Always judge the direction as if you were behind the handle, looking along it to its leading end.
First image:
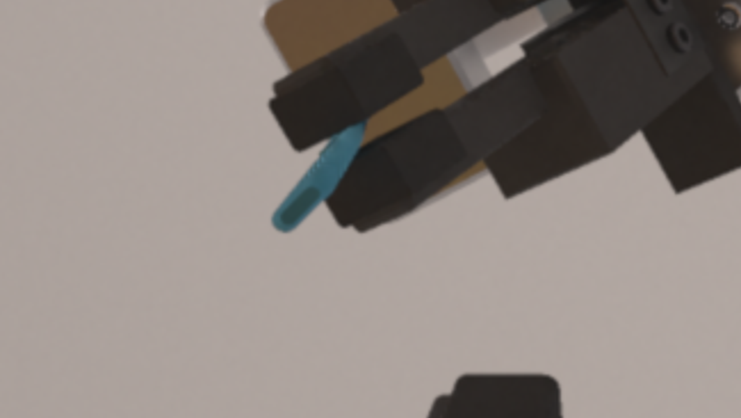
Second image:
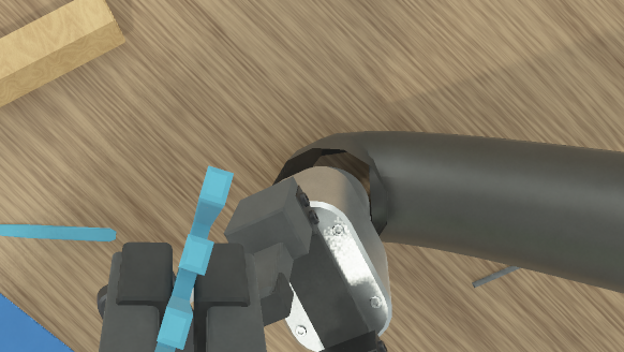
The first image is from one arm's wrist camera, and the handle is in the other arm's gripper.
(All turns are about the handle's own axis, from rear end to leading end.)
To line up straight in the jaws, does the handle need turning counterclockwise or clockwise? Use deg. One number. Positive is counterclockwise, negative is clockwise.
17

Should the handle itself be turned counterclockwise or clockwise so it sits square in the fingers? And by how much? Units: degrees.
17° counterclockwise
